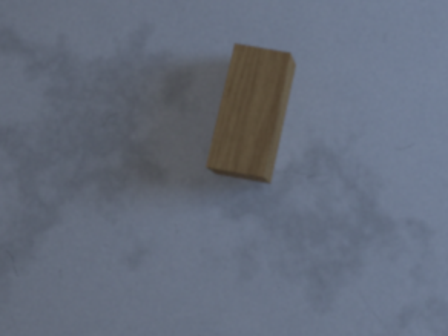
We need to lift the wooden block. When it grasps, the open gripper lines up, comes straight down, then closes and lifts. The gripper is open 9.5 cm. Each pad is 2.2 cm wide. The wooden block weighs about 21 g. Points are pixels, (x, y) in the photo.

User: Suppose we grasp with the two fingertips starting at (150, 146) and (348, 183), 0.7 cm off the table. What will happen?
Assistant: It's held firmly, and lifts cleanly.
